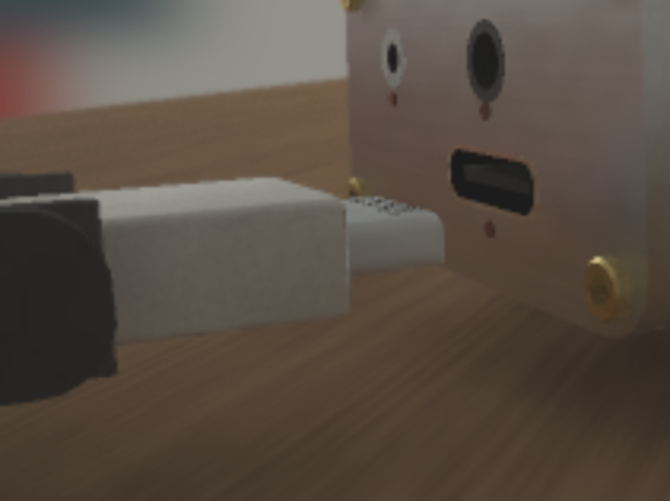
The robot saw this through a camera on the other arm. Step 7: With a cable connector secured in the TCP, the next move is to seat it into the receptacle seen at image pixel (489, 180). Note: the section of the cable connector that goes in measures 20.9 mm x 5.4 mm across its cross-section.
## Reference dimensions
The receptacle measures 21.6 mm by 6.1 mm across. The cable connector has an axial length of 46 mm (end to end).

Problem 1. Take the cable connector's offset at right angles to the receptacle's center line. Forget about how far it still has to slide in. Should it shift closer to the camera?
No

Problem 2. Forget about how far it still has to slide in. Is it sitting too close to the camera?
Yes

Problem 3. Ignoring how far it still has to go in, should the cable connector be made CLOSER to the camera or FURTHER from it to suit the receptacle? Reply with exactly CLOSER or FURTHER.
FURTHER

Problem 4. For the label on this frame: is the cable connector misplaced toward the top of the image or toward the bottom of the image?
Bottom

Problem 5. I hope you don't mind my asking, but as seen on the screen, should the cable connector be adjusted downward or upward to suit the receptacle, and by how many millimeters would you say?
Upward, 4 mm
